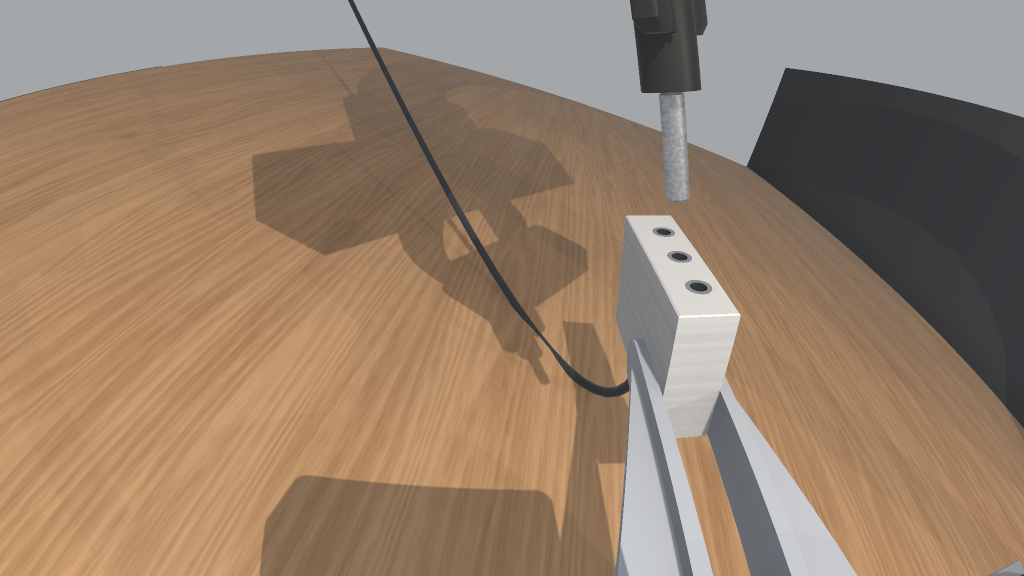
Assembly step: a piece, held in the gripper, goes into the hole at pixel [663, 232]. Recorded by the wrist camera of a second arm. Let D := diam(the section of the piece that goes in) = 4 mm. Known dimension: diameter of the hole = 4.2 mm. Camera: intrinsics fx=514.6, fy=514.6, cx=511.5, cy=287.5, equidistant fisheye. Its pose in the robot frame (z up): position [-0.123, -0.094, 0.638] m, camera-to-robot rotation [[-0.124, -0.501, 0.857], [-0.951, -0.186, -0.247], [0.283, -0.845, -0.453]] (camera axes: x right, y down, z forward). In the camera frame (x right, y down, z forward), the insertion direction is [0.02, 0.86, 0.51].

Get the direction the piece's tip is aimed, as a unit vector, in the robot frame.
[-0.13, -0.40, -0.91]
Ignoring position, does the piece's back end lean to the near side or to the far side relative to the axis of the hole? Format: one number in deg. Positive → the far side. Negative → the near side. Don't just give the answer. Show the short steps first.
Tip at (677, 200)
20 mm back along its center line: (670, 78)
If it were straight, that would be at (689, 79)
The difference has a component of 0.9 px to the far side
At about 0.7 px/mm, that's 0.9 / 0.7 = 1.3 mm
Its back end leans asin(1.3 / 20) = 4° that way, so its tip points to the near side
=> 4
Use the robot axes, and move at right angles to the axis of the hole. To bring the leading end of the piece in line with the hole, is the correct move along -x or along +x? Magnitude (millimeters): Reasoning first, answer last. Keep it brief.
Move right ≈ -2.2 mm, along [-0.43, -0.86, 0.27]
Move to the far side ≈ 54.3 mm, along [0.90, -0.41, 0.13]
x: -2.2 × -0.43 + 54.3 × 0.9 = 49.8 mm
=> +x, 49.8 mm
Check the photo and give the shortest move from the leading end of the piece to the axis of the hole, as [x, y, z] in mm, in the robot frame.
[49.9, -20.5, 6.5]
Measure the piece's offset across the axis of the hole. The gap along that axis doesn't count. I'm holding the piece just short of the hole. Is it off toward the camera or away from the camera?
It's off toward the camera.
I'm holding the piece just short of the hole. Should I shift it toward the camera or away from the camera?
I should shift it away from the camera.
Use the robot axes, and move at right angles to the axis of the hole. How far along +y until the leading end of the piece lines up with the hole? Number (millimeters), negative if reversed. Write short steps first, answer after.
Move right ≈ -2.2 mm, along [-0.43, -0.86, 0.27]
Move to the far side ≈ 54.3 mm, along [0.90, -0.41, 0.13]
y: -2.2 × -0.86 + 54.3 × -0.41 = -20.4 mm
=> -20.4
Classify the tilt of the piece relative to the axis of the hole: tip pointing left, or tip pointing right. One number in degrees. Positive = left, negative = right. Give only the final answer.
-9
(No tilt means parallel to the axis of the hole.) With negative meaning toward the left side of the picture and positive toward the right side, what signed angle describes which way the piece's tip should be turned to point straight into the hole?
-9°
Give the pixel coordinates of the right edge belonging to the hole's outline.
(671, 233)
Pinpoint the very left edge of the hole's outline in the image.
(656, 231)
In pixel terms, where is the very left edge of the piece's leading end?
(669, 201)
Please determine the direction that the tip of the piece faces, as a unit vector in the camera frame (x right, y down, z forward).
[0.14, 0.91, 0.40]
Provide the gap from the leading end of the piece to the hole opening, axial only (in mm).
29.2 mm
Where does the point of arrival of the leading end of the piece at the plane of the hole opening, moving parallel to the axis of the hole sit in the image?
(656, 345)
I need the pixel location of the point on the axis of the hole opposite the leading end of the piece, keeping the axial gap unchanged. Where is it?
(674, 130)
